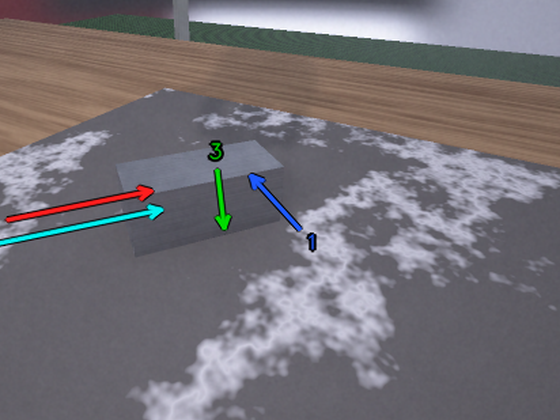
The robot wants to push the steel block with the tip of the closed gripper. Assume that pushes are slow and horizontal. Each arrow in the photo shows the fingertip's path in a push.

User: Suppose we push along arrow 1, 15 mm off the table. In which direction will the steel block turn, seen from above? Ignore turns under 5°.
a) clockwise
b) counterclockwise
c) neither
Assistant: b
